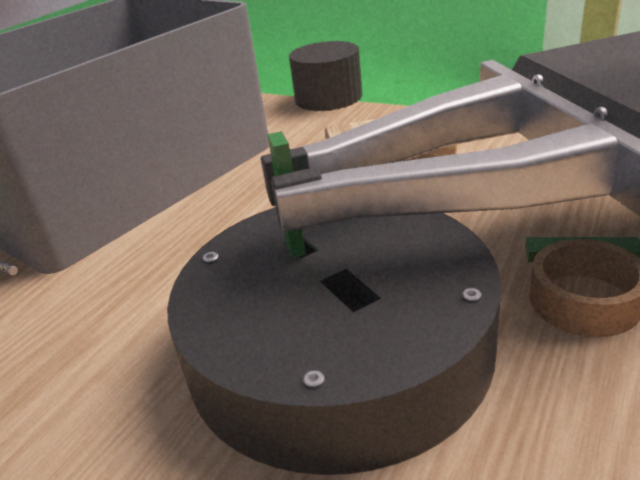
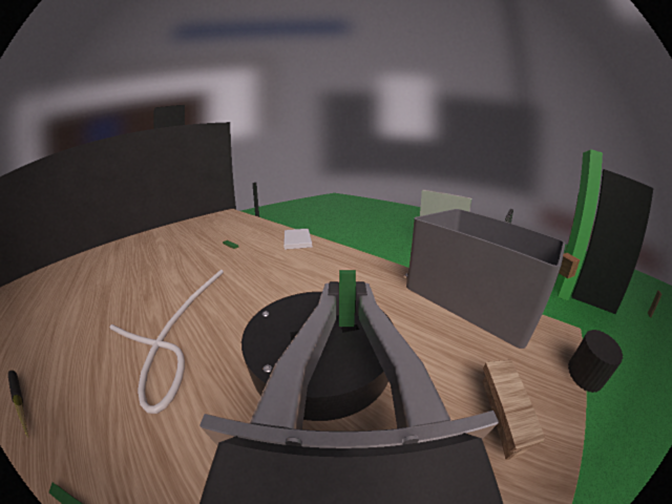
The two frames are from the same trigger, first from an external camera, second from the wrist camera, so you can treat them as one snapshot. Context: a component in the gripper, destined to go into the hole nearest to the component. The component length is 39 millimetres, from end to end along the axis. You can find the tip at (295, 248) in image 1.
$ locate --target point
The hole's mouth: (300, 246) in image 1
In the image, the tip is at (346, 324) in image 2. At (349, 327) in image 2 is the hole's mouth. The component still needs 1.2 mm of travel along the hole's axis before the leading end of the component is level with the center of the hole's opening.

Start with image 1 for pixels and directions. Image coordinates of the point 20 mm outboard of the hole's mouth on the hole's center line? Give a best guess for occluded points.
(292, 194)
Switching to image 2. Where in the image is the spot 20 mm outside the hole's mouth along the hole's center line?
(350, 303)
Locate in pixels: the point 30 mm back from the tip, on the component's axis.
(347, 285)
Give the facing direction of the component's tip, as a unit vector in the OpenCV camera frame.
[0.01, 0.92, 0.38]
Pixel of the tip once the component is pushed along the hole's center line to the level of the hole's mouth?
(346, 325)
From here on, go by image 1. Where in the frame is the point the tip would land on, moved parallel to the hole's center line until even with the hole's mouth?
(296, 251)
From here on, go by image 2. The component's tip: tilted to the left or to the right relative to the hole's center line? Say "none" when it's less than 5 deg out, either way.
none
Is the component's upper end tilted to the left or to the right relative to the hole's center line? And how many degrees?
0.0 deg
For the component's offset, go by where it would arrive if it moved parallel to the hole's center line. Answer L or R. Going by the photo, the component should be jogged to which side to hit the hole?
R
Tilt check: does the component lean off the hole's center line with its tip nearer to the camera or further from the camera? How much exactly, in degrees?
0.0 deg
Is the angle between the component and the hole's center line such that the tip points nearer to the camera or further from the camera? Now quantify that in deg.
0.0 deg
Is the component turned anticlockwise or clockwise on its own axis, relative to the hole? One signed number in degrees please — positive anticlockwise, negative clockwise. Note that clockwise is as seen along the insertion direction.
-15.9
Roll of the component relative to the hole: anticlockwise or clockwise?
Clockwise
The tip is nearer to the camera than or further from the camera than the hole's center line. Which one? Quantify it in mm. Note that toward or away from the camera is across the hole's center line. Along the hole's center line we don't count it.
Further, 2.0 mm
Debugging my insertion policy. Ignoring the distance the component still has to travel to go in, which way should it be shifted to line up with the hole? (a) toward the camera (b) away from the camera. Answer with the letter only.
a
